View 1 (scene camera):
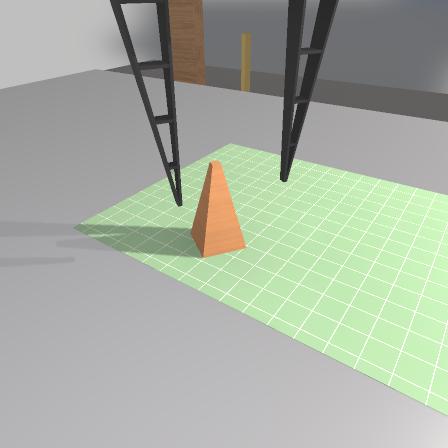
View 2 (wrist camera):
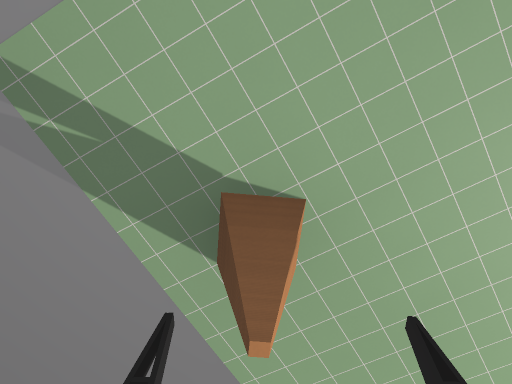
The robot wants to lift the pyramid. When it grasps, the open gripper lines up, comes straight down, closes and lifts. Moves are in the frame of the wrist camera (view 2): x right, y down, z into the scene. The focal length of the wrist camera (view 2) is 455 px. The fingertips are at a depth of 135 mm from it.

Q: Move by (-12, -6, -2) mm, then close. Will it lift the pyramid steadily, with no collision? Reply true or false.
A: true
